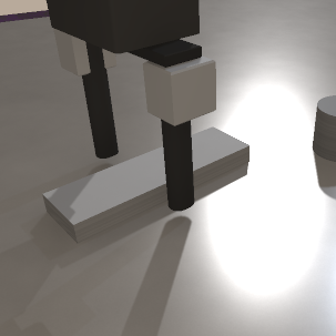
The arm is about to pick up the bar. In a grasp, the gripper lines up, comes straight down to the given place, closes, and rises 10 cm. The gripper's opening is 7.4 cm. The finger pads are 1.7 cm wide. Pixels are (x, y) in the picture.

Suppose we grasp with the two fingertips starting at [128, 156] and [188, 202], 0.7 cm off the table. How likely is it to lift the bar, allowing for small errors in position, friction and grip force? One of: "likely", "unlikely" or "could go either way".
likely
